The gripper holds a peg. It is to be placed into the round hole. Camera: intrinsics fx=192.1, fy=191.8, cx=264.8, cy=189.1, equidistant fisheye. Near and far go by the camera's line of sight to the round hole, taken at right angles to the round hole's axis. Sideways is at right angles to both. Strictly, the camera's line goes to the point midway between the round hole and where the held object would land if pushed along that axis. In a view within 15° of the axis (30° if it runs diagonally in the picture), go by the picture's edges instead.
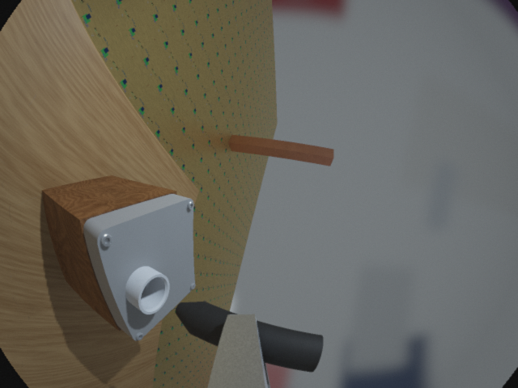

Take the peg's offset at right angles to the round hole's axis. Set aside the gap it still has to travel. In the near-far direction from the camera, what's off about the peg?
It's too near the camera.
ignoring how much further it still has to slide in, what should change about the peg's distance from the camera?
make it farther
